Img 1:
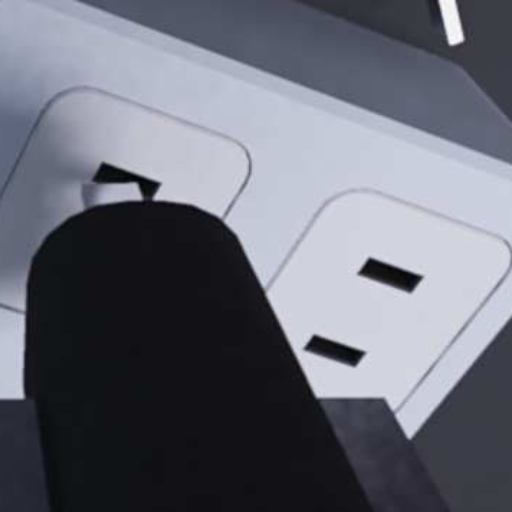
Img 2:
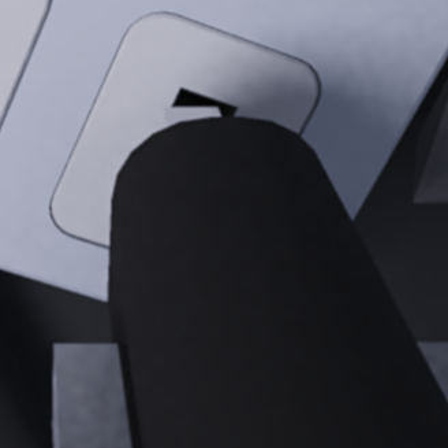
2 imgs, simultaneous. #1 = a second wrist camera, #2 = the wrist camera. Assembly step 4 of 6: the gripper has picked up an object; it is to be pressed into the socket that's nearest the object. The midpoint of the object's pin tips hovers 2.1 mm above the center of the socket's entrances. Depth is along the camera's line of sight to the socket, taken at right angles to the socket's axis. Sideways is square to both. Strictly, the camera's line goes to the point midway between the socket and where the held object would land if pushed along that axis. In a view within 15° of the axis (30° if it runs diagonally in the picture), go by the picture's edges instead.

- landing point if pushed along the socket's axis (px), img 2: (183, 150)
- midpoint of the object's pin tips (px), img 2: (186, 158)
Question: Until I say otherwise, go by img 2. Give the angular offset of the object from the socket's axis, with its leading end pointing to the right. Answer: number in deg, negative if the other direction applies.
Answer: 3
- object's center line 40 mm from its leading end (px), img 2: (254, 386)
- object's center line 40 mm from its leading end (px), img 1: (174, 482)
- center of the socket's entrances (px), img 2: (182, 151)
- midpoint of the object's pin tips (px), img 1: (104, 235)
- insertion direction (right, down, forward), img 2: [-0.03, -0.39, 0.92]
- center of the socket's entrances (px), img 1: (103, 224)
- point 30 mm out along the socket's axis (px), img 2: (238, 289)
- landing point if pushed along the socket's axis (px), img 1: (102, 225)
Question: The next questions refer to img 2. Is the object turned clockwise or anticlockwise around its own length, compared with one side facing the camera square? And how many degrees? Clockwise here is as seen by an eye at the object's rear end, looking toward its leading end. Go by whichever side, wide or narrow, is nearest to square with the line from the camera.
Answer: clockwise, 18 deg
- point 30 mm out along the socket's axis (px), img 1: (137, 400)
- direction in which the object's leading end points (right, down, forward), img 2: [0.01, -0.44, 0.90]
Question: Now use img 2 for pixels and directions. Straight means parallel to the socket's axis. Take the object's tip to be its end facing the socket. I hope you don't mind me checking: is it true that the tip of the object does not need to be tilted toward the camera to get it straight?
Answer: Yes
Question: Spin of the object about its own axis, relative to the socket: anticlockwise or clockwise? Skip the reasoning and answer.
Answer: anticlockwise
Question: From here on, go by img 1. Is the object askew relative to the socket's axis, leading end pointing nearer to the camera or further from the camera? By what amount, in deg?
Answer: further, 2 deg
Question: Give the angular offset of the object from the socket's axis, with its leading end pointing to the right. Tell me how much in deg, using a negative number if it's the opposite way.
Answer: -2
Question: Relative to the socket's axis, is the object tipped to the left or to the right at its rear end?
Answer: right
